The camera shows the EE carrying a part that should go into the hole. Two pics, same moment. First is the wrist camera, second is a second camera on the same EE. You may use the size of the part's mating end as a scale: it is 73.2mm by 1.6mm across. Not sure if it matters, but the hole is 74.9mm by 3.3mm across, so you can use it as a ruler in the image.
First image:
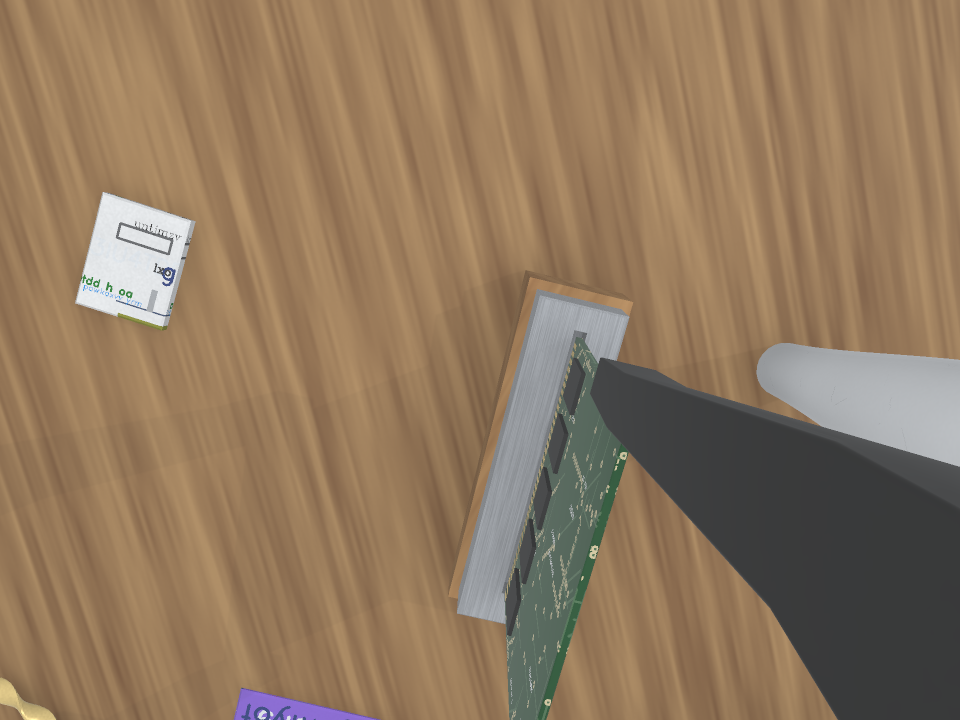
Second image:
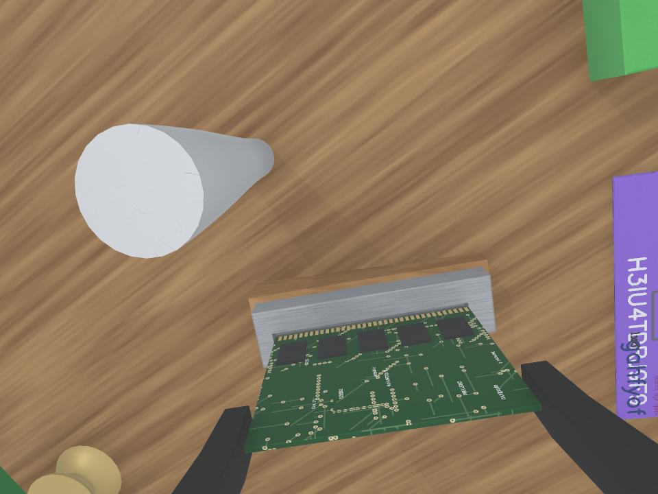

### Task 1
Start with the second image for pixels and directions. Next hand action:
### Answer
It's lined up and straight, so push it straight in.
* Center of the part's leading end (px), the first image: [541, 472]
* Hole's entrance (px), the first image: [542, 469]
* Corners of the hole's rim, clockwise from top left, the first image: [574, 330], [587, 333], [513, 595], [501, 593]
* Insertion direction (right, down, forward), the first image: [0.01, -0.24, 0.97]
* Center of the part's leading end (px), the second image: [371, 323]
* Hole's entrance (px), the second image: [369, 322]
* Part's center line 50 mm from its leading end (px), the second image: [384, 394]
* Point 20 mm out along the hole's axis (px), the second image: [373, 345]
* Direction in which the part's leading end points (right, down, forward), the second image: [0.01, -0.24, 0.97]
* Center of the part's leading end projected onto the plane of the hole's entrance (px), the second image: [370, 322]
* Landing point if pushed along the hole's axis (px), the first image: [541, 470]
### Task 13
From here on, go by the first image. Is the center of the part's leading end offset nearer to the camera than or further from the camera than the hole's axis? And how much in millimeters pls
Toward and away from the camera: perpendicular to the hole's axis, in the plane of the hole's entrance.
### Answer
Further, 0.3 mm
